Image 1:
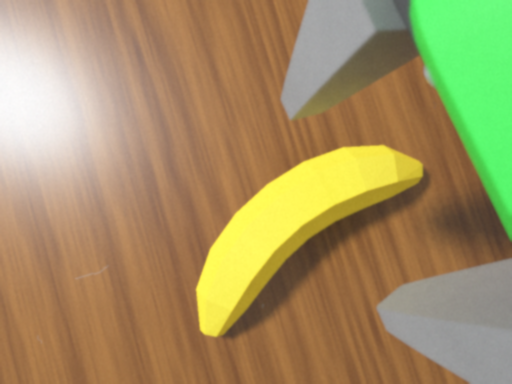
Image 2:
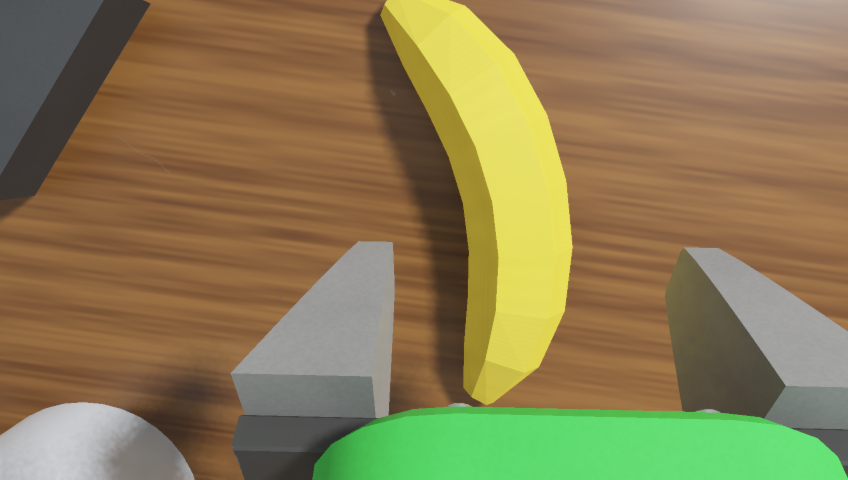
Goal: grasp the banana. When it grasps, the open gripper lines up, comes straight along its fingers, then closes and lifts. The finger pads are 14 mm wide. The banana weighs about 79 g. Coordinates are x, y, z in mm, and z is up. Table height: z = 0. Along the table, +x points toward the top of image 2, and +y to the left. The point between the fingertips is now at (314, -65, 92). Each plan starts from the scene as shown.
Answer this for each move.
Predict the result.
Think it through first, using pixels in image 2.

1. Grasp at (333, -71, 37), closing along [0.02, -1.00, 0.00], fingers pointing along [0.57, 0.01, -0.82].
Open fingertips: (427, 168) and (631, 164)
Their height above the table: 37 mm
Way in: clear.
Between the pads: nothing. They close 4 mm short of it.
Answer: The fingers miss it, and close on air.

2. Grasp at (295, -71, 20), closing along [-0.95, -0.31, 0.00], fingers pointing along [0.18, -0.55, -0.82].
Open fingertips: (492, 194) and (544, 364)
Their height above the table: 20 mm
Way in: a finger hits the banana at (492, 198).
Answer: A finger hits the banana on the way in.
